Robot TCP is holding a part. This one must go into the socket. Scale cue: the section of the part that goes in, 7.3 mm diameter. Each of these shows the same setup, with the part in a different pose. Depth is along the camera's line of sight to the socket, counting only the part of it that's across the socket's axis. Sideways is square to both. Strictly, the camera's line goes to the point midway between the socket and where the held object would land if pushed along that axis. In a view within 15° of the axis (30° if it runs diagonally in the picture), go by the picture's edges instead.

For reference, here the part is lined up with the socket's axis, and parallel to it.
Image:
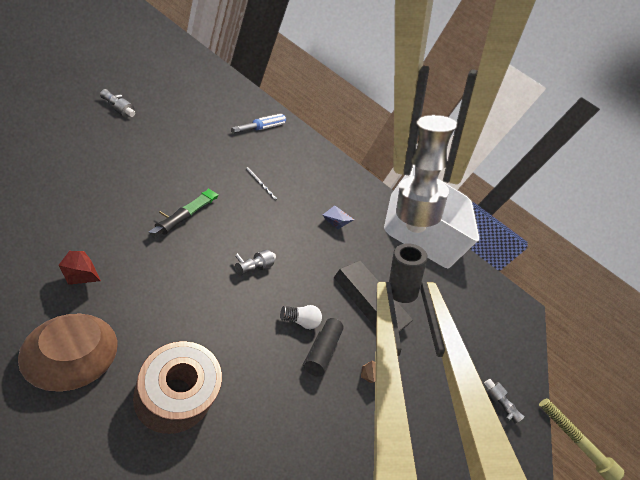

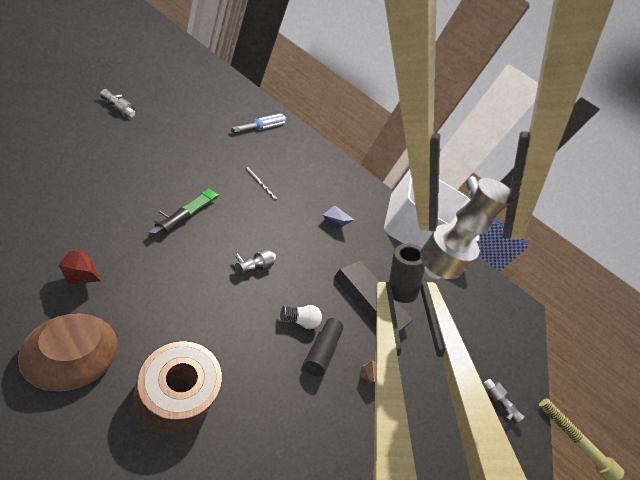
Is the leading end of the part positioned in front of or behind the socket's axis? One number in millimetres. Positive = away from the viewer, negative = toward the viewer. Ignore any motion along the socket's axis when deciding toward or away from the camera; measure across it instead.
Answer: -7.9

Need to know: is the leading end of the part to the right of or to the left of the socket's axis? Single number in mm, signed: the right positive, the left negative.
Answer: 9.8

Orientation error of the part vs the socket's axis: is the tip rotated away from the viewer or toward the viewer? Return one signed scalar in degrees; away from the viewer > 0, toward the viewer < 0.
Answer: 0

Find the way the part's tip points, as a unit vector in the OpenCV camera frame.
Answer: [-0.23, 0.65, 0.72]

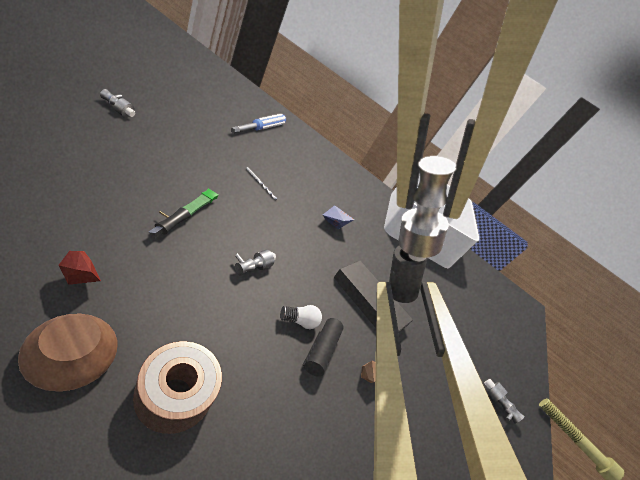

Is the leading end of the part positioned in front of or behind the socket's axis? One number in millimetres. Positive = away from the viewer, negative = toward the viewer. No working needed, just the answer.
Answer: -1.1

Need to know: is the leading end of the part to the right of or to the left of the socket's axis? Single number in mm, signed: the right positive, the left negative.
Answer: 2.7

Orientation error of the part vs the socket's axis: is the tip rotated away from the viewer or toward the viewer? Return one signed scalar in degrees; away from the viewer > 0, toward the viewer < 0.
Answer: 0

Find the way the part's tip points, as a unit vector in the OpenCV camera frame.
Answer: [0.03, 0.75, 0.66]

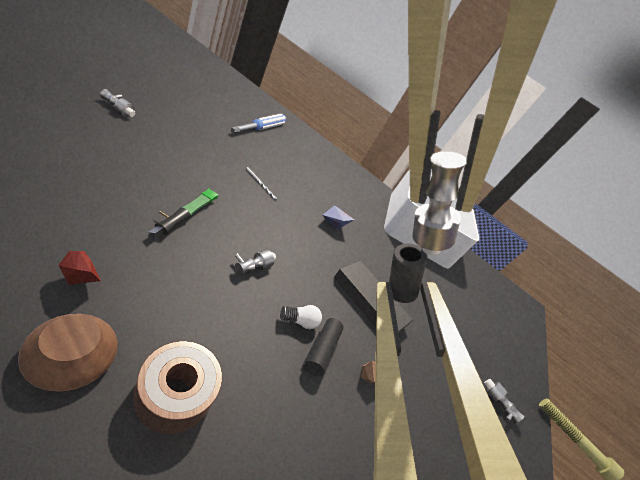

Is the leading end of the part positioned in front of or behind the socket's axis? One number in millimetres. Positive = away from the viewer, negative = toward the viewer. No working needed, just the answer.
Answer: 5.0

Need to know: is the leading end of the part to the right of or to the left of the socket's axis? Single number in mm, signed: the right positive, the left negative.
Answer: 7.5

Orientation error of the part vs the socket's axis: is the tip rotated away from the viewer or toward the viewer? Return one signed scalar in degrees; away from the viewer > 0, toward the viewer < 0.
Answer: 0

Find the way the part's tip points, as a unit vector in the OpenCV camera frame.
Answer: [0.07, 0.76, 0.65]

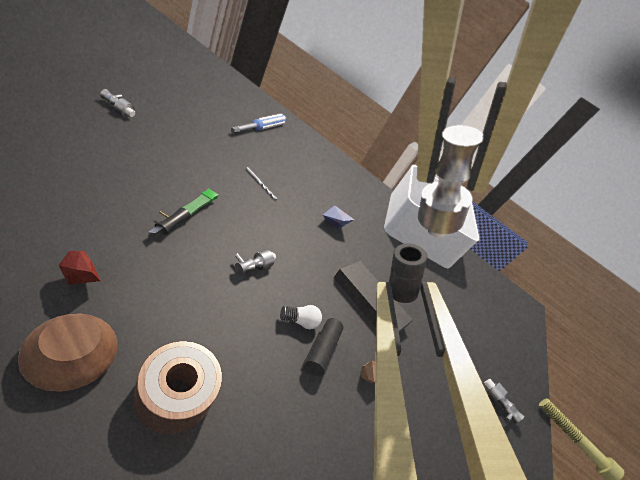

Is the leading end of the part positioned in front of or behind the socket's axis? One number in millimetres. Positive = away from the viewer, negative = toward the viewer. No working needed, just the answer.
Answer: 3.0

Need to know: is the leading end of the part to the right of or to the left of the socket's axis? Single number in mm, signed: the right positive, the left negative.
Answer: 7.9

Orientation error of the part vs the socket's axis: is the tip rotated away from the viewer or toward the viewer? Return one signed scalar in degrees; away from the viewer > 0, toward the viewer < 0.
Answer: 5

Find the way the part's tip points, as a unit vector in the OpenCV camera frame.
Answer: [0.06, 0.68, 0.73]

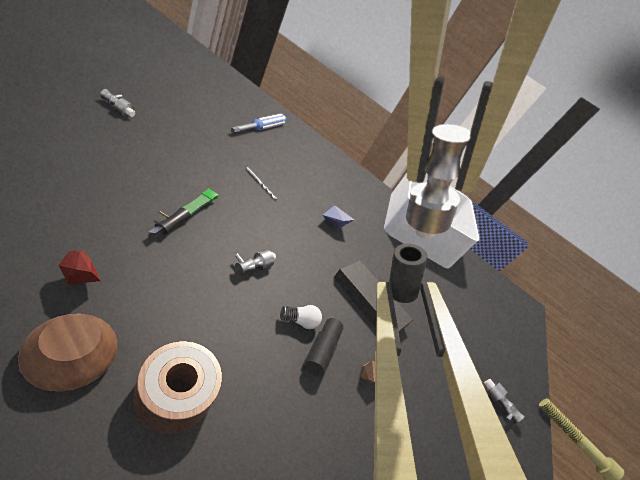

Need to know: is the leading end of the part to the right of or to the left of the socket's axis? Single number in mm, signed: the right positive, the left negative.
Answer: 3.6

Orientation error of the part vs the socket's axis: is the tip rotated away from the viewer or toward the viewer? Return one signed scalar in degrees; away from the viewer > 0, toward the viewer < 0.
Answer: 1

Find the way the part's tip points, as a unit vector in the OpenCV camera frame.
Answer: [0.00, 0.73, 0.69]

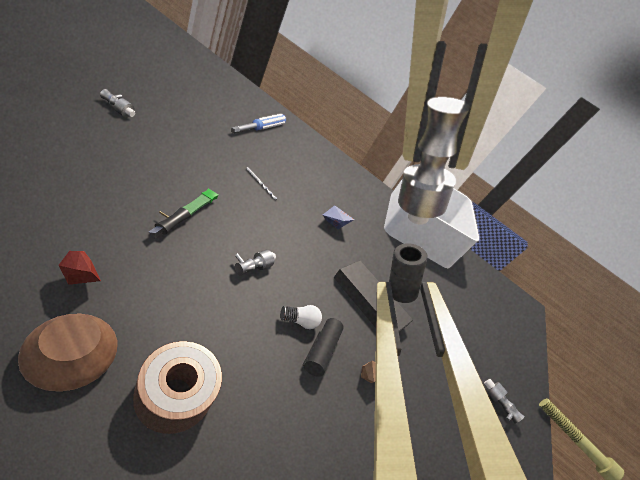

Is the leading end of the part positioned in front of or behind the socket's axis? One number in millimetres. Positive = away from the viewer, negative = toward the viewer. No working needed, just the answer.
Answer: -3.7

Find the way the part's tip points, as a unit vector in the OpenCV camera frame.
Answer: [-0.02, 0.74, 0.67]
